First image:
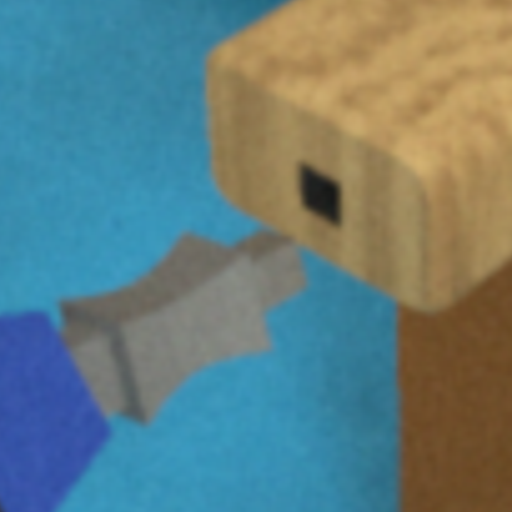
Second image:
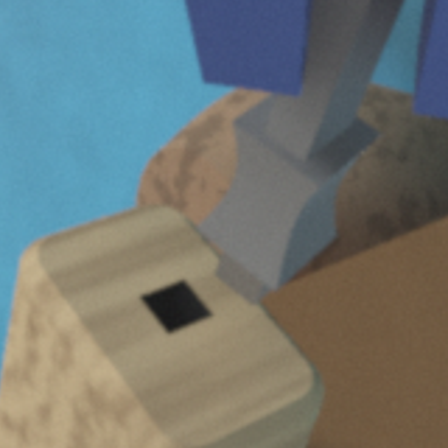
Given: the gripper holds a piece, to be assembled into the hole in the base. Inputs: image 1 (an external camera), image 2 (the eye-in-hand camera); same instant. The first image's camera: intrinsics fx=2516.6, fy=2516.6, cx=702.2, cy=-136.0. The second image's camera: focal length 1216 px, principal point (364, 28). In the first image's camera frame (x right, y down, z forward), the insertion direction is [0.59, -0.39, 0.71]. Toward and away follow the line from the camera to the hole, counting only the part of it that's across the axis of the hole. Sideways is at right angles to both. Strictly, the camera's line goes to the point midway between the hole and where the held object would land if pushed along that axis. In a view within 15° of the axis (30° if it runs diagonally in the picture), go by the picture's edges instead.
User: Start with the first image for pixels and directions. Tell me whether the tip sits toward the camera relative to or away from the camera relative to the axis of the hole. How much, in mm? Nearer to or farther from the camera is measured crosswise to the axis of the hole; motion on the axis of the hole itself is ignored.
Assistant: Away, 5.4 mm

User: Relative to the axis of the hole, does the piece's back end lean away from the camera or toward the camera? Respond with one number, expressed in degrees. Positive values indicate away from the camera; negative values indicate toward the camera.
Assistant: 3

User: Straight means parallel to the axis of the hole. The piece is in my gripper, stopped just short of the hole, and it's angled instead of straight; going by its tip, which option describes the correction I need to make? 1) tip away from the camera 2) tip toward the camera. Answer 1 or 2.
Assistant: 1

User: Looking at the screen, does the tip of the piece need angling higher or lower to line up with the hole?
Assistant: Higher

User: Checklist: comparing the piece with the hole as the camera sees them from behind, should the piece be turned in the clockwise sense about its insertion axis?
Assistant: Yes

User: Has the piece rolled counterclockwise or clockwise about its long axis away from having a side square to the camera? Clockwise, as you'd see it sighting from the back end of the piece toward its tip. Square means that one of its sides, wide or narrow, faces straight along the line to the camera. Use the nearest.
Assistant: Clockwise
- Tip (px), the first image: (286, 256)
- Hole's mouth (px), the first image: (320, 194)
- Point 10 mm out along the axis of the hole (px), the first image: (228, 258)
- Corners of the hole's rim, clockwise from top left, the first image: (298, 160), (340, 183), (342, 229), (300, 205)
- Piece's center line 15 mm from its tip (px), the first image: (132, 345)
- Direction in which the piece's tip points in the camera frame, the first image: [0.66, -0.34, 0.67]
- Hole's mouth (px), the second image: (176, 306)
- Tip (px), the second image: (249, 277)
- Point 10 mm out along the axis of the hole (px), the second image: (199, 218)
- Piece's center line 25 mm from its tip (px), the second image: (336, 57)
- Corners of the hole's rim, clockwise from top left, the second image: (138, 296), (184, 278), (214, 315), (168, 334)
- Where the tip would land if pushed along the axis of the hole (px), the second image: (243, 297)
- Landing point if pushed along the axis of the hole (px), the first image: (307, 242)

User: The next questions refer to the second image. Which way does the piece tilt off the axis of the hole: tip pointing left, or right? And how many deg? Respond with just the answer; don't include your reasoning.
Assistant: Left, 3 degrees

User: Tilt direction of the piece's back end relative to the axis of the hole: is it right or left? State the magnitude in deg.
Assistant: Right, 3 degrees

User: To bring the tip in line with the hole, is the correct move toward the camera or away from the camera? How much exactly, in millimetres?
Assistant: Toward, 2.9 mm

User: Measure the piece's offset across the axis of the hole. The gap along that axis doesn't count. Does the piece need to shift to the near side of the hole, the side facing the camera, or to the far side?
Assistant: near
